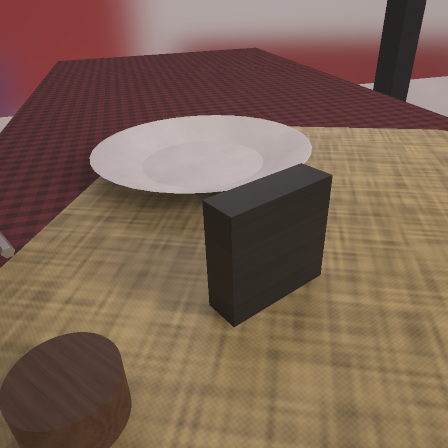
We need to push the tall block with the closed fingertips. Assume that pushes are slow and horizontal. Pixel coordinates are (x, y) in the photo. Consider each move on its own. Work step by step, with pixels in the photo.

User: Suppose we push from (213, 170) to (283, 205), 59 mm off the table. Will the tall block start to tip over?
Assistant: Center of mass: (268, 242)
The push is 59 mm up, and the edge of the base is 11 mm past the center of mass.
Tipping takes table friction over about 0.2, and most tables have more.
Answer: Yes

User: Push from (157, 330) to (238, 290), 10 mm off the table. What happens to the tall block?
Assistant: Center of mass: (268, 242)
Looking along the push, its line passes 1 mm left of the center of mass.
That leaves almost no lever to turn it.
Answer: It slides along with almost no turn.

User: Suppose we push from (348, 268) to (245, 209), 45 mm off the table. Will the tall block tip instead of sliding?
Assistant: Center of mass: (268, 242)
The push is 45 mm up, and the edge of the base is 11 mm past the center of mass.
Tipping takes table friction over about 0.2, and most tables have more.
Answer: Yes.

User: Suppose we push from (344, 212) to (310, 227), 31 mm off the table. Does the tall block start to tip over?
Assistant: Center of mass: (268, 242)
The push is 31 mm up, and the edge of the base is 34 mm past the center of mass.
Tipping takes table friction over about 1.1, and most tables have less.
Answer: No
